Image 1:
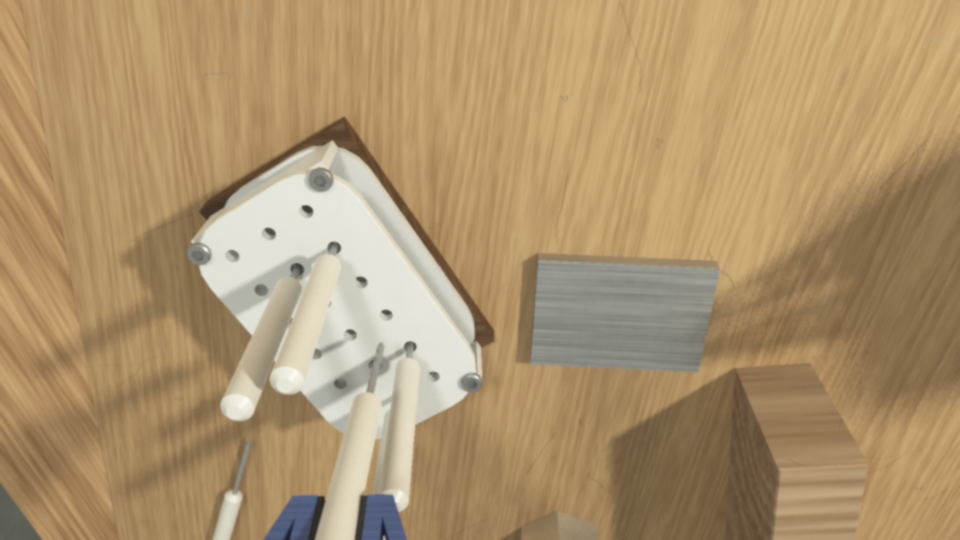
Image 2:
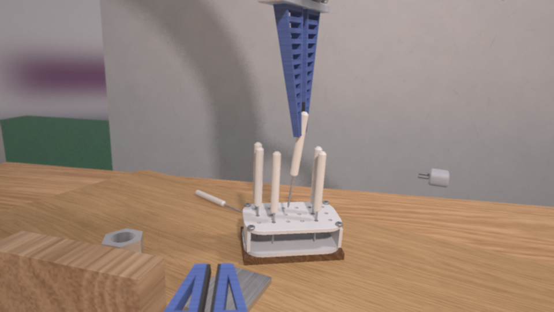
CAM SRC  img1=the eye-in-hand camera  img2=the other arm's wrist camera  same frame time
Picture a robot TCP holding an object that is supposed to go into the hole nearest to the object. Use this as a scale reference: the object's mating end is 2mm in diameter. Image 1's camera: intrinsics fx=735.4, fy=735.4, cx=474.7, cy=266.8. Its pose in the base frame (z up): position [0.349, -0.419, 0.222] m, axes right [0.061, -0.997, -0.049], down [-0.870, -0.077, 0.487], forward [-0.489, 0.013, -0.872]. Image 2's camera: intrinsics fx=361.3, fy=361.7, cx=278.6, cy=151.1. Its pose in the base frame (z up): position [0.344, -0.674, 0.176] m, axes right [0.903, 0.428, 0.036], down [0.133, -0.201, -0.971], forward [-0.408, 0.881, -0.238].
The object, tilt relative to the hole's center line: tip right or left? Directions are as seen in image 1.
right
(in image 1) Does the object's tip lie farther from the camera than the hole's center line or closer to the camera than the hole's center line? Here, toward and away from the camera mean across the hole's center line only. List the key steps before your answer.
Image 1: tip at (382, 341), hole at (386, 315)
Image 2: tip at (287, 208), hole at (288, 221)
Let g be the gap along the axis, d the offset away from image 1's camera, and s the offset to the right in image 1
s ≈ 0.2 mm
In image 1 it looks 7.7 mm out along the axis: 0.52 g + 0.86 d = 7.7
In image 2 it looks 11.8 mm out along the axis: 0.87 g + 0.25 d - 0.42 s = 11.8
Solving: g = 13.4 mm, d = 0.8 mm
Final answer: farther
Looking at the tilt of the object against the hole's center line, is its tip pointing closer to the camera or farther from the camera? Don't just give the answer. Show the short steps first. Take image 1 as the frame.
Tip at (382, 341)
50 mm back along its center line: (358, 441)
If it were straight, that would be at (361, 459)
The difference has a component of 16.8 px closer to the camera
At about 3.4 px/mm, that's 16.8 / 3.4 = 4.9 mm
Its tail end leans asin(4.9 / 50) = 6° that way, so its tip points farther from the camera
Final answer: farther
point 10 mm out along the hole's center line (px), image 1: (383, 332)
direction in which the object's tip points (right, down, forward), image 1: [-0.01, -0.36, 0.93]
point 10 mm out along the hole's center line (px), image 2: (288, 211)
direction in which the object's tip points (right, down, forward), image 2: [-0.15, 0.93, 0.34]
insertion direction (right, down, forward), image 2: [-0.05, 0.95, 0.31]
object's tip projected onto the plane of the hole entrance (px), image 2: (287, 221)
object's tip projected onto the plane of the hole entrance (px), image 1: (386, 318)
